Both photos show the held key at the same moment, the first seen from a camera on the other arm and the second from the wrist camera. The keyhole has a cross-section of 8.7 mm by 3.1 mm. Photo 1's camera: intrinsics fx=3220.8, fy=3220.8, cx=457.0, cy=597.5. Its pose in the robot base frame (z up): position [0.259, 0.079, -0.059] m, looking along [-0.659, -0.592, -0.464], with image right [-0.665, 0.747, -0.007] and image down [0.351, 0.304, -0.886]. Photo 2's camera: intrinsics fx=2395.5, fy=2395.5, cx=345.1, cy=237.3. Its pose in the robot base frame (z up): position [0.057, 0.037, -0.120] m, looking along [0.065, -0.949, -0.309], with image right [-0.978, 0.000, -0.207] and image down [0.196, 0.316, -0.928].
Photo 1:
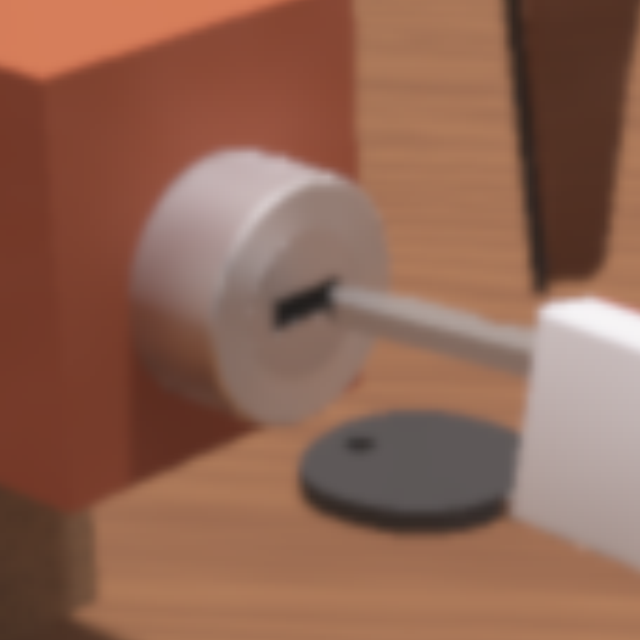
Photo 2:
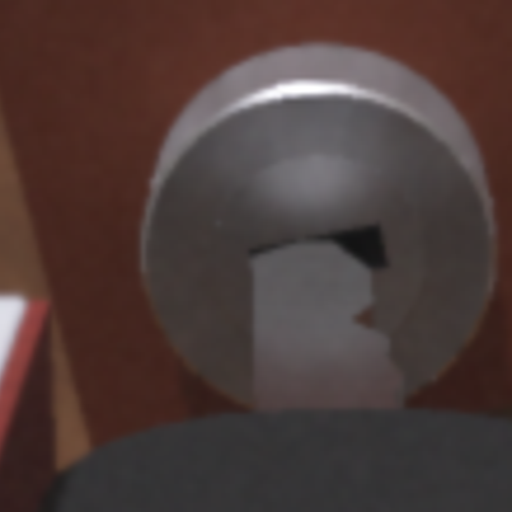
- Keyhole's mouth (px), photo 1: [305, 304]
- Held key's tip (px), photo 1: [338, 301]
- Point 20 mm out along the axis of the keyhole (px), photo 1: [472, 362]
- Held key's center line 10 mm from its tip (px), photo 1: [425, 324]
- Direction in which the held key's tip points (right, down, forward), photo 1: [-0.78, -0.25, 0.57]
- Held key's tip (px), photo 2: [314, 260]
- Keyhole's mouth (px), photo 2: [318, 258]
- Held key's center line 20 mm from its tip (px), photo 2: [325, 361]
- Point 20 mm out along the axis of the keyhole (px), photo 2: [314, 372]
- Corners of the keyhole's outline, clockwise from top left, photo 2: [248, 249], [379, 223], [389, 267], [258, 293]
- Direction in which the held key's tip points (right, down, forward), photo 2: [-0.04, -0.27, 0.96]
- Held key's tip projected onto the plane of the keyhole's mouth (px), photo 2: [315, 240]
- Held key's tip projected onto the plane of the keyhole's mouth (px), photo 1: [305, 290]
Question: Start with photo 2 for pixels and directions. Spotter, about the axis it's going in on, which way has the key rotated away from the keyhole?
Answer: Clockwise
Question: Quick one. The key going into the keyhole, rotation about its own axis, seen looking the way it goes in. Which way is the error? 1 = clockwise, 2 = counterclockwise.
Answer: 1
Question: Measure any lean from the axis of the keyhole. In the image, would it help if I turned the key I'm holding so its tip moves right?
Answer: Yes
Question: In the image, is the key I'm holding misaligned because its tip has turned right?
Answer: No
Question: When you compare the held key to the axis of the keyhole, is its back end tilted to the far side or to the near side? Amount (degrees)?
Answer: 3° to the near side
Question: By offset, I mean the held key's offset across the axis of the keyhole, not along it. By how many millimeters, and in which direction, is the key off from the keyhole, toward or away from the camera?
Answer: 1.2 mm toward the camera
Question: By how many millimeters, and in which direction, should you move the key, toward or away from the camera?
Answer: 1.2 mm away from the camera
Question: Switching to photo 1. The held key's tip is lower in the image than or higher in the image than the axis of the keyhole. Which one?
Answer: Higher
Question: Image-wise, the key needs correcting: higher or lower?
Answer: Lower
